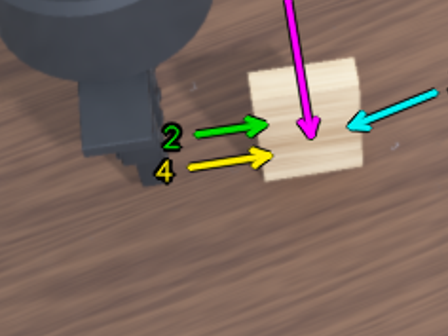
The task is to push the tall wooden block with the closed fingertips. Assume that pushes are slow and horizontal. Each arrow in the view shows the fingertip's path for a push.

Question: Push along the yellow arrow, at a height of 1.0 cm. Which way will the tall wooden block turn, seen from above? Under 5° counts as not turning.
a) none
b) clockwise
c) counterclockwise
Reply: a
